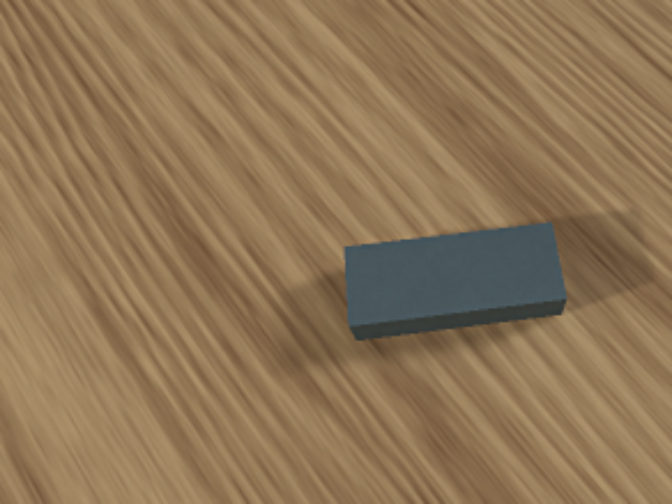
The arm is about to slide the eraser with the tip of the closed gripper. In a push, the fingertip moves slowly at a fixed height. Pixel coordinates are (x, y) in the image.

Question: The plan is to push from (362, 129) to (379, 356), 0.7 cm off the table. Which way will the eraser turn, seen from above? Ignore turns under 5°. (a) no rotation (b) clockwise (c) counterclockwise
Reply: c
